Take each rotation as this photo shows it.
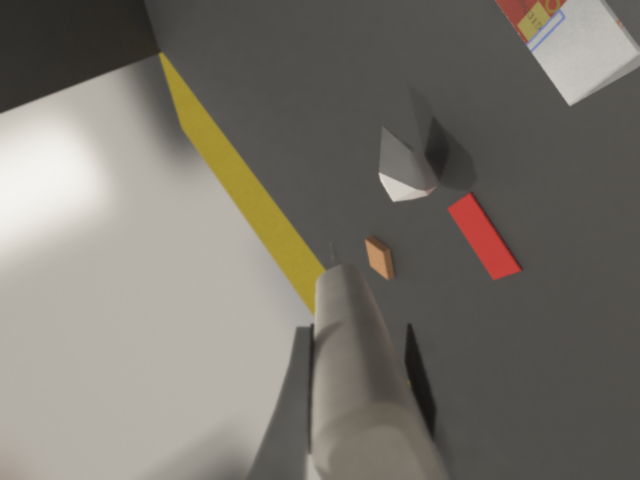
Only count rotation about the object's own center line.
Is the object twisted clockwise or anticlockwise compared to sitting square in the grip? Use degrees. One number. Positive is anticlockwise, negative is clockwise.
26.3
